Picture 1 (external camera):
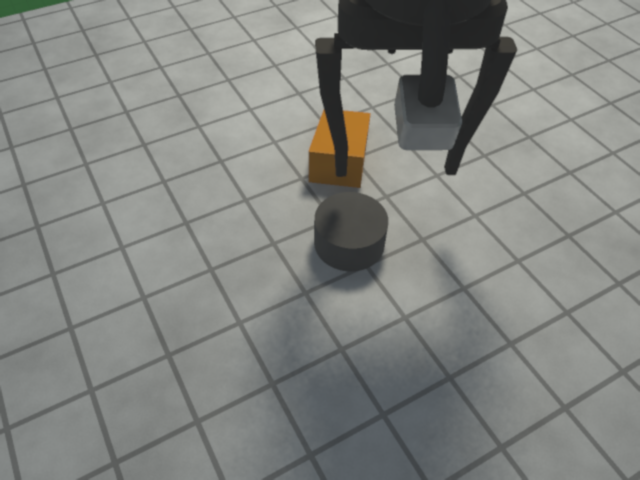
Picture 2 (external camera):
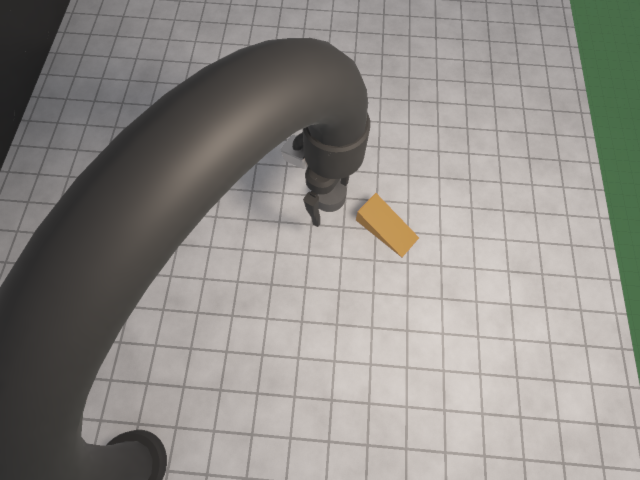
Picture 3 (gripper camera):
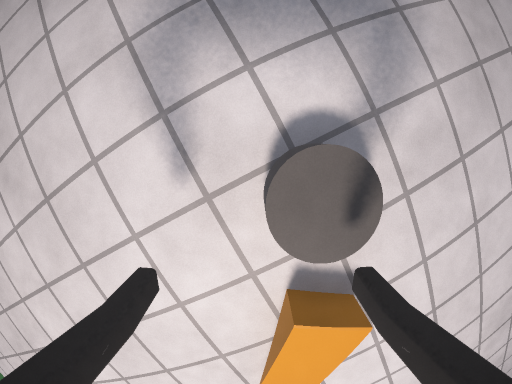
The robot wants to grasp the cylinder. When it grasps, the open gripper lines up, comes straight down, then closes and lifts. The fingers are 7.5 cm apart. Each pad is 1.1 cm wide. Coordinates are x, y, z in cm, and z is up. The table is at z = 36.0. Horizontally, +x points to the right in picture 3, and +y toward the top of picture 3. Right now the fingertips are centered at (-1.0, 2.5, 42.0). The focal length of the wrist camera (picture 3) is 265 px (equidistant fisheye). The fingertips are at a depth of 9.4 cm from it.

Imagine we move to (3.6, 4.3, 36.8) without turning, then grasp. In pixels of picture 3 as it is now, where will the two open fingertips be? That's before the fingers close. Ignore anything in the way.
(271, 204) and (397, 203)

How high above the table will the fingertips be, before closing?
0.8 cm

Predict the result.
A finger hits the cylinder on the way in.

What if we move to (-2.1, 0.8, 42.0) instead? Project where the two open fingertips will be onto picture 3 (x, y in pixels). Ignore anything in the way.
(141, 312) and (322, 316)

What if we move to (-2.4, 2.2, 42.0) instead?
(127, 283) and (317, 288)

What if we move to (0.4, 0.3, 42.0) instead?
(197, 328) and (373, 321)

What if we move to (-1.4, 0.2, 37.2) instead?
(182, 273) and (313, 274)
